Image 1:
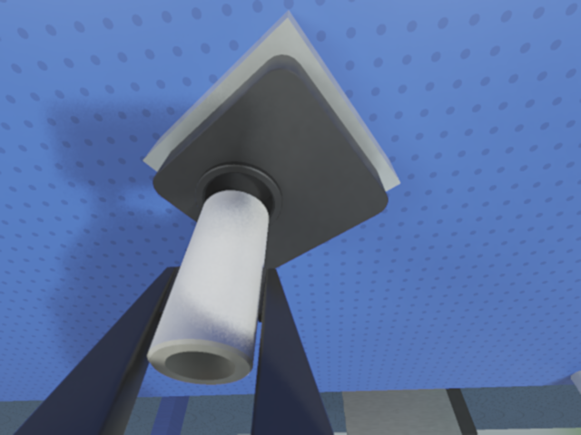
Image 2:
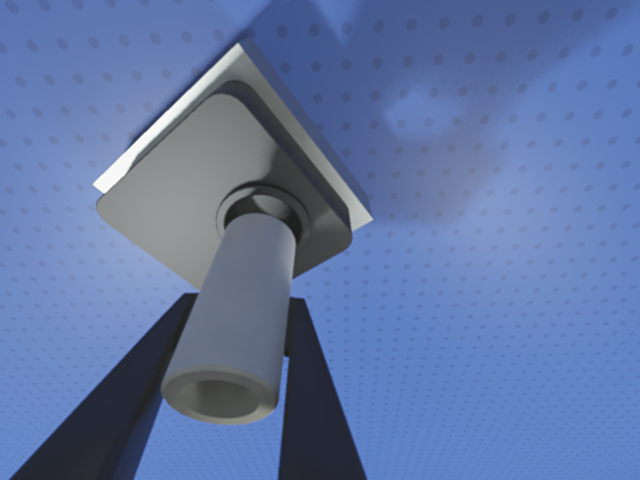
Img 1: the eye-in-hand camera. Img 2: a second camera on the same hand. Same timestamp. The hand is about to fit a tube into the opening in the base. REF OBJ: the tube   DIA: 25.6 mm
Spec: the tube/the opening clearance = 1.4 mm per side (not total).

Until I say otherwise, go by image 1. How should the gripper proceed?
It's lined up and straight, so slide it straight in.
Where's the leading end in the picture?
(235, 217)
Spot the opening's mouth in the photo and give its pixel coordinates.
(238, 203)
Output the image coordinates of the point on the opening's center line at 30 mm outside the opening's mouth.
(226, 257)
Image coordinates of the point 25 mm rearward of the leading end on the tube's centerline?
(224, 267)
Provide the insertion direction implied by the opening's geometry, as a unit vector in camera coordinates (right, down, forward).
[0.00, -0.66, 0.75]
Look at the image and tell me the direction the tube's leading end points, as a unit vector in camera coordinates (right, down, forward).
[0.01, -0.66, 0.75]
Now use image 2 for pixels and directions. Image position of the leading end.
(259, 243)
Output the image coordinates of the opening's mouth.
(263, 229)
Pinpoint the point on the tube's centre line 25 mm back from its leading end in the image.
(246, 295)
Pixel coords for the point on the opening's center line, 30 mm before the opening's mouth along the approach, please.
(249, 285)
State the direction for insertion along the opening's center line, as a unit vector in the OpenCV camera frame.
[0.00, -0.60, 0.80]
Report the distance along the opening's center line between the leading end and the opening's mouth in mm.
9.0 mm
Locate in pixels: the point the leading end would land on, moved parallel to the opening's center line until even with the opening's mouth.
(263, 229)
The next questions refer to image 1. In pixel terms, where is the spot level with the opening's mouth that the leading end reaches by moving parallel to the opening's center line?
(239, 202)
